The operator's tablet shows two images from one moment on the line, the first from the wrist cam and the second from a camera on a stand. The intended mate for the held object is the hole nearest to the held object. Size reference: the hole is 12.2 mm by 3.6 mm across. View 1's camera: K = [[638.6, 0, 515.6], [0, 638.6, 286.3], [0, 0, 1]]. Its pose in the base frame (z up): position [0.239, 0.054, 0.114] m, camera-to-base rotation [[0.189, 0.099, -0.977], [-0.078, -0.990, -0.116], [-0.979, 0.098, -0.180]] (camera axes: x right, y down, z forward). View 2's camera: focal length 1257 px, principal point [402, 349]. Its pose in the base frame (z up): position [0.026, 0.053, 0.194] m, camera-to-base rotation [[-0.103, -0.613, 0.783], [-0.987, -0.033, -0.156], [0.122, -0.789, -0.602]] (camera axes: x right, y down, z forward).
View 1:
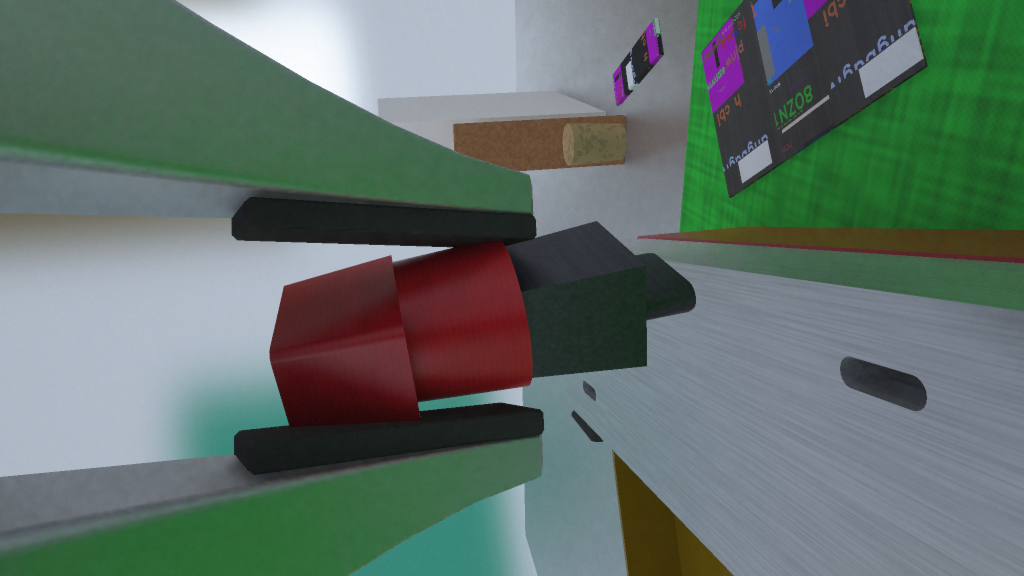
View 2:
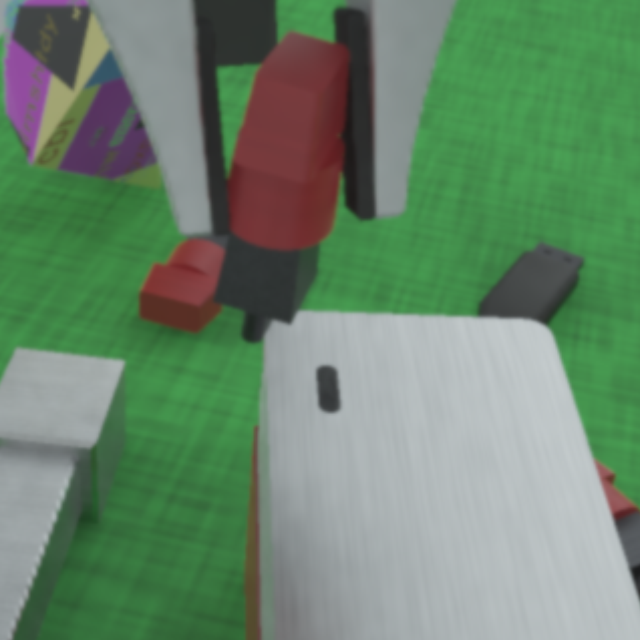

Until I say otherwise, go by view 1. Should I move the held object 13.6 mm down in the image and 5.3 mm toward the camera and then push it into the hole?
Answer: Not yet. Swing the held object's tail end 4.6° up in the image, pivoting on its leading end. Roll it 18.2° counterclockwise, as seen from its tail end. Then make that move, and push it straight in.

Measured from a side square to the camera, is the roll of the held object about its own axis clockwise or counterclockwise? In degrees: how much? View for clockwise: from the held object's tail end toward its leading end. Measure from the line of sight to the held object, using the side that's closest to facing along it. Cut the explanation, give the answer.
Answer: Clockwise, 27.8°

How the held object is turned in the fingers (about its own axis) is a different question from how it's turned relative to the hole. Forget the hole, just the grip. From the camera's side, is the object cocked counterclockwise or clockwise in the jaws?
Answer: clockwise

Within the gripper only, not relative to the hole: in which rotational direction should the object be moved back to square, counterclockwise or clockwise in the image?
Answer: Counterclockwise
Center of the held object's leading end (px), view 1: [671, 279]
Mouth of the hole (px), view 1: [879, 382]
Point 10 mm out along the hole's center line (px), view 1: [794, 394]
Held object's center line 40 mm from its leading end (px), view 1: [301, 350]
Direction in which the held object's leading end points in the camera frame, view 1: [0.97, -0.18, 0.17]
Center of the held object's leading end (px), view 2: [260, 321]
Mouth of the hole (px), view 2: [328, 388]
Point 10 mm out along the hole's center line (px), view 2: [333, 339]
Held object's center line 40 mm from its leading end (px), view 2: [303, 69]
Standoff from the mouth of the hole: 19.0 mm
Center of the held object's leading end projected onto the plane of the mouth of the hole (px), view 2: [253, 420]
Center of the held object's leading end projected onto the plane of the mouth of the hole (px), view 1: [824, 264]
